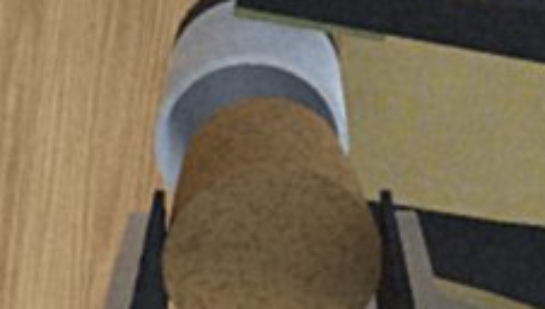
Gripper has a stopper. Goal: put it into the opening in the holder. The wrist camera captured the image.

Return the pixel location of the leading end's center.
(263, 172)

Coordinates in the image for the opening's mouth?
(251, 145)

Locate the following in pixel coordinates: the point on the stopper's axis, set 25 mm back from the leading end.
(272, 254)

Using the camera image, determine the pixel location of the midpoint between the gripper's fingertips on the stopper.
(272, 245)

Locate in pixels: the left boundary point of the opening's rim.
(163, 142)

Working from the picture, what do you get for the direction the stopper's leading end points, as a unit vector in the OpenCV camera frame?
[-0.05, -0.43, 0.90]

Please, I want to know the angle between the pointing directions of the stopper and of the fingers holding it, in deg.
3°

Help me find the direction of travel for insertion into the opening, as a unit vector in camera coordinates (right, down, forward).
[0.00, -0.42, 0.91]

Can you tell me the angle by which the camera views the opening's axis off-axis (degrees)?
26°

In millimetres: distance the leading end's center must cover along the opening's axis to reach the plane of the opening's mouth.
10 mm

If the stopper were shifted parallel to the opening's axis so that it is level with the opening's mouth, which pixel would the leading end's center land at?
(264, 146)

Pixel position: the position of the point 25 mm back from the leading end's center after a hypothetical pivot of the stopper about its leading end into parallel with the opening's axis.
(262, 252)

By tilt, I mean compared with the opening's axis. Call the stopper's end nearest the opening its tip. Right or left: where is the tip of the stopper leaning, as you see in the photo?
left

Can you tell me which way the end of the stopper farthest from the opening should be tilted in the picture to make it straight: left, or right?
Left

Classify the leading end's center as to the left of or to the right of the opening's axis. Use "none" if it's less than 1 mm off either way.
Right

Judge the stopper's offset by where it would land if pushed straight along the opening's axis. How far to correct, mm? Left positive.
2 mm
